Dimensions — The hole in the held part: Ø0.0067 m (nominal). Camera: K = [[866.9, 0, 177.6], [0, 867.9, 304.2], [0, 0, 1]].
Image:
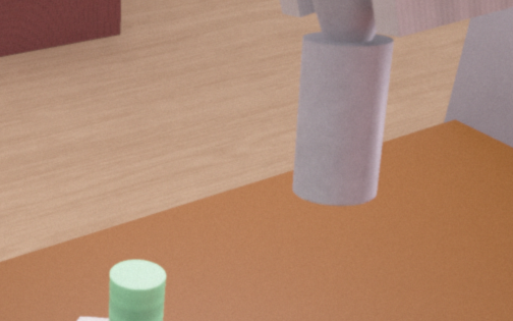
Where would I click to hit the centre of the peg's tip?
(137, 274)
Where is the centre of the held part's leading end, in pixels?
(333, 192)
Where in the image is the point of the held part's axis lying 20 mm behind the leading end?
(347, 37)
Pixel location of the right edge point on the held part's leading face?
(375, 194)
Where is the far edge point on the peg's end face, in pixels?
(142, 260)
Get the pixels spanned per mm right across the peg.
8.7
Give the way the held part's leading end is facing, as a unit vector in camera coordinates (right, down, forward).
[-0.01, 0.90, 0.45]
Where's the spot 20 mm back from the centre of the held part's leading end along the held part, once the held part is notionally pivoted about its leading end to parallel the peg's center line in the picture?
(361, 42)
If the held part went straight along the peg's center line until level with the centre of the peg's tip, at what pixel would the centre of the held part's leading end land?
(331, 207)
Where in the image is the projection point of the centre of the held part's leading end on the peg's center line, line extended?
(138, 257)
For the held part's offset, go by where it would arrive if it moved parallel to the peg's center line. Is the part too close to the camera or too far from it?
Too far
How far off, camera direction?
23 mm too far from the camera.
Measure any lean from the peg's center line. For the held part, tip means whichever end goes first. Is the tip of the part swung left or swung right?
It's swung right.
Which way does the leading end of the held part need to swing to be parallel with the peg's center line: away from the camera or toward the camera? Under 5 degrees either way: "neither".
away
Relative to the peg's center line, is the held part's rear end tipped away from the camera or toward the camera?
away
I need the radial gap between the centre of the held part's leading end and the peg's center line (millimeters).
32 mm
